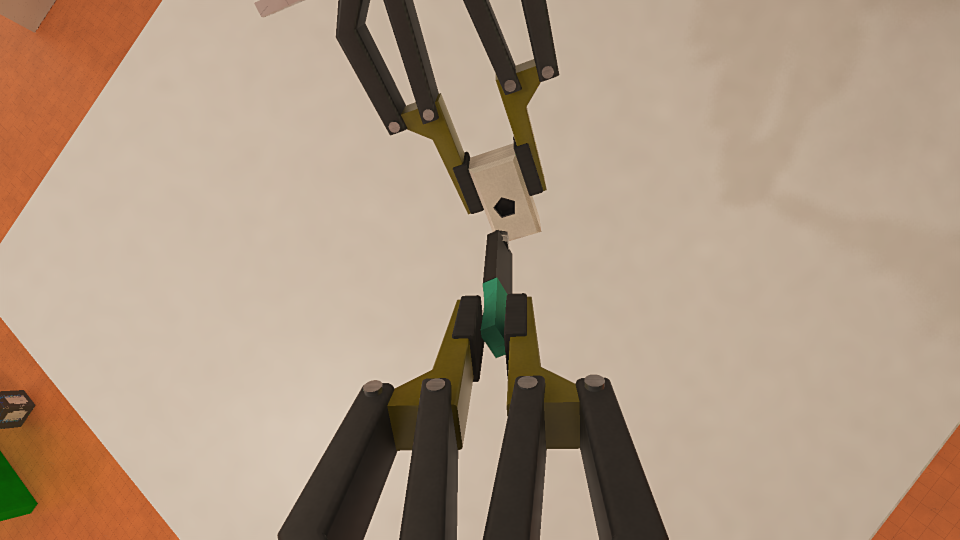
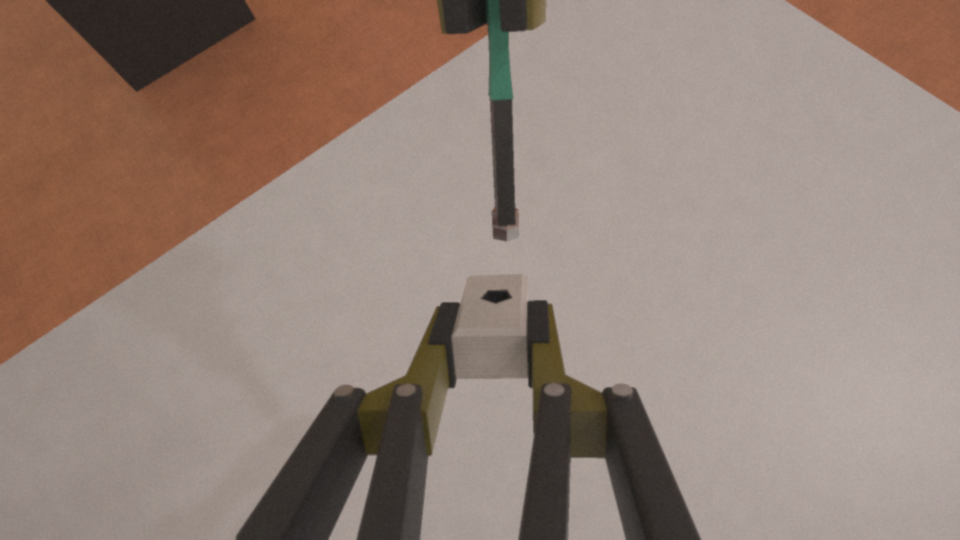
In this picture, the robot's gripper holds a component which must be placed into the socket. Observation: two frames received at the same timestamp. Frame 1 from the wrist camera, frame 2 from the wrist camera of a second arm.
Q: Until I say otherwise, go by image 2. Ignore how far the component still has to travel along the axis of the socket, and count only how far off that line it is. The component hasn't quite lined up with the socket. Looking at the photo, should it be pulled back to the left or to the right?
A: It should be pulled back to the left.
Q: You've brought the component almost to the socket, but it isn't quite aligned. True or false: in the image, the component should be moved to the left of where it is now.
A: True
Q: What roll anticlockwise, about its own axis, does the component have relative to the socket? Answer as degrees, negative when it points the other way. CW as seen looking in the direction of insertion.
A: 9
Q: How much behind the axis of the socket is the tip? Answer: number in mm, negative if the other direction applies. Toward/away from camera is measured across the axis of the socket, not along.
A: 4
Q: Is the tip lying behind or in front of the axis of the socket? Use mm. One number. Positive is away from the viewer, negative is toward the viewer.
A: 4
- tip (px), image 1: (500, 237)
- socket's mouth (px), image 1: (505, 207)
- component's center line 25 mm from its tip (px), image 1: (498, 269)
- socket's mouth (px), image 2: (496, 295)
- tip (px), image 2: (505, 236)
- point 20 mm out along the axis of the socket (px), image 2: (492, 236)
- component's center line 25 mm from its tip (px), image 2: (502, 155)
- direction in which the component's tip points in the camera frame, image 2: [0.06, 0.91, 0.42]
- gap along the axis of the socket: 18 mm
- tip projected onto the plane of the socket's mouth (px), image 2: (508, 289)
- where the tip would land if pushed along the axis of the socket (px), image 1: (500, 217)
